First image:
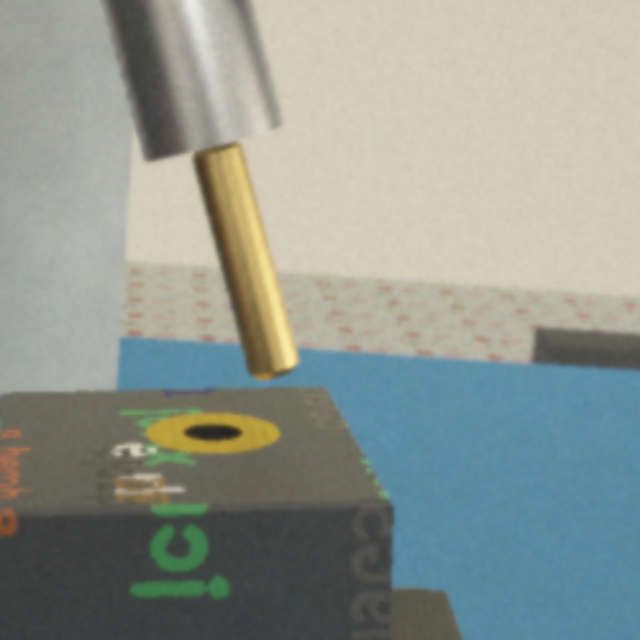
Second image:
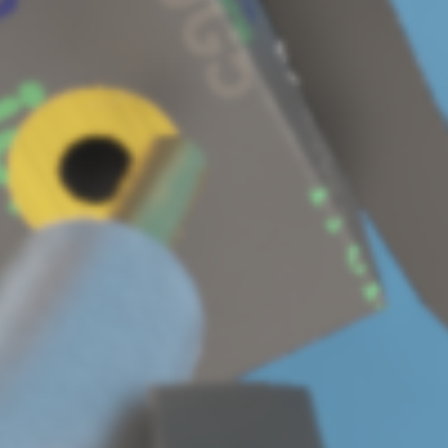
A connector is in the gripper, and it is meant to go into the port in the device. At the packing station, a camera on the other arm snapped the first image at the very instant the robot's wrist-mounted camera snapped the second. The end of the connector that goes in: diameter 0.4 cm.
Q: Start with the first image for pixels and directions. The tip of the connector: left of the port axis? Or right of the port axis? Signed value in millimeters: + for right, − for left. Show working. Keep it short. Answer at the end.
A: Tip at [275, 374], port at [213, 432]
Gap along the axis ≈ 4.4 mm
Pushed straight in, it lands at [275, 430]
Its miss has a component of 61.9 px right
Scale that way ≈ 13.14 px/mm
Offset = 61.9 / 13.14 = 4.7 mm
Final answer: 4.7

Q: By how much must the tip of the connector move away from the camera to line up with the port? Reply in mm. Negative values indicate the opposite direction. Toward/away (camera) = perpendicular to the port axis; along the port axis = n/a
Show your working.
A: The first image: tip at [275, 374], port at [213, 432]
The second image: tip at [174, 162], port at [96, 169]
Let g be the gap along the axis, d the offset away from the first image's camera, and s the offset to the right in the first image
s ≈ 4.7 mm
In the first image it looks 4.4 mm out along the axis: 0.95 g + 0.3 d - 0.01 s = 4.4
In the second image it looks 0.0 mm out along the axis: 0.43 g - 0.87 d - 0.25 s = 0.0
Solving: g = 4.4 mm, d = 0.8 mm
Final answer: -0.8

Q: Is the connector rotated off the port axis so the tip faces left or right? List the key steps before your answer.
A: Tip at [275, 374]
20 mm back along its center line: [207, 117]
If it were straight, that would be at [279, 110]
The difference has a component of 71.7 px left
At about 13.61 px/mm, that's 71.7 / 13.61 = 5.3 mm
Its rear end leans asin(5.3 / 20) = 15° that way, so its tip points right
Final answer: right

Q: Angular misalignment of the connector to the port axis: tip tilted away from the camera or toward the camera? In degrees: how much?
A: toward, 5°

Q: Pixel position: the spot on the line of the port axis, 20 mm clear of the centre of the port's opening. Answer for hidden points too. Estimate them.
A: [214, 171]

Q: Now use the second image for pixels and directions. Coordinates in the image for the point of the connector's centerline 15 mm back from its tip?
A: [111, 287]

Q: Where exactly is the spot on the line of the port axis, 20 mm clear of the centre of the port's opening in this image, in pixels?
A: [113, 337]

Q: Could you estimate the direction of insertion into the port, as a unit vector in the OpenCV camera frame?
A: [-0.01, -0.35, 0.94]

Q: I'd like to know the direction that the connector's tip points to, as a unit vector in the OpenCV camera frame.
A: [0.27, -0.35, 0.90]

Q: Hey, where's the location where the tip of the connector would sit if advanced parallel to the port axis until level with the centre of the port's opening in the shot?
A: [168, 129]

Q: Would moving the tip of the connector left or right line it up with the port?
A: left

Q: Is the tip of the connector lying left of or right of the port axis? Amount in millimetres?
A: right, 4.4 mm
